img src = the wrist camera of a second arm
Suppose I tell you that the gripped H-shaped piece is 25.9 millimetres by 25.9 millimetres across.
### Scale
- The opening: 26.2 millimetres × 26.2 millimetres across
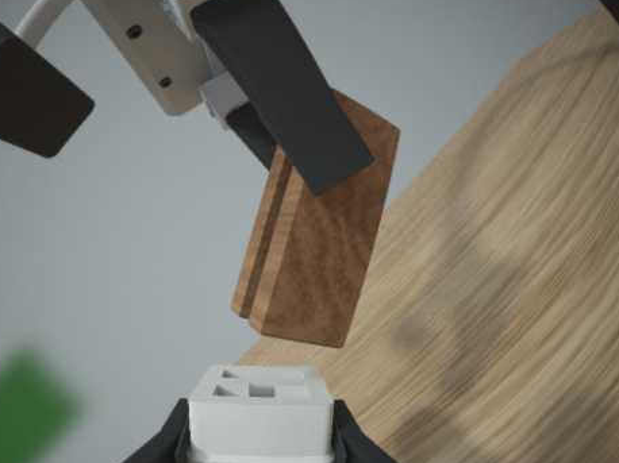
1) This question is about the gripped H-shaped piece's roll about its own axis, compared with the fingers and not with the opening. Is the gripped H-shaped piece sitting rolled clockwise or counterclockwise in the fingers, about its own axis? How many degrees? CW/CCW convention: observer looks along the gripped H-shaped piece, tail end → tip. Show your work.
Across its tip, its midline runs from [245, 321] to [316, 335]
Square in the fingers, that would run from [243, 317] to [322, 340]
So it's rolled about 24° counterclockwise
So: counterclockwise, 24 deg

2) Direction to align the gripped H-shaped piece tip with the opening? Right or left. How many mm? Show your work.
Tip at [283, 329], opening at [262, 382]
Gap along the axis ≈ 16.3 mm
Pushed straight in, it lands at [282, 382]
Its miss has a component of 19.6 px right
Scale that way ≈ 3.34 px/mm
Offset = 19.6 / 3.34 = 5.9 mm
So: left, 5.9 mm

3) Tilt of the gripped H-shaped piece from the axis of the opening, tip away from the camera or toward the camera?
away

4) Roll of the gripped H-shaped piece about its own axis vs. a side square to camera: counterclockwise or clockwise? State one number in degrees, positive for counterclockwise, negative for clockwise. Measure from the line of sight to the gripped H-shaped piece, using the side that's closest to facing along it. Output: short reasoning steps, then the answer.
Across its tip, its midline runs from [245, 321] to [316, 335]
Square to the camera, that would run from [243, 317] to [322, 341]
So it's rolled about 29° counterclockwise
So: +29

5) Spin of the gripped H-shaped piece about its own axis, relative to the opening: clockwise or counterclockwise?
counterclockwise
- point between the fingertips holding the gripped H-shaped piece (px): [332, 193]
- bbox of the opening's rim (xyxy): [213, 369, 310, 397]
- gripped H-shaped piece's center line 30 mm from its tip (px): [312, 230]
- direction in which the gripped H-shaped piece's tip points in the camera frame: [-0.28, 0.96, 0.07]
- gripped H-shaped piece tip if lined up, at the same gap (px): [263, 329]
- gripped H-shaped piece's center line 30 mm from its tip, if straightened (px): [284, 226]
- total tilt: 16 deg
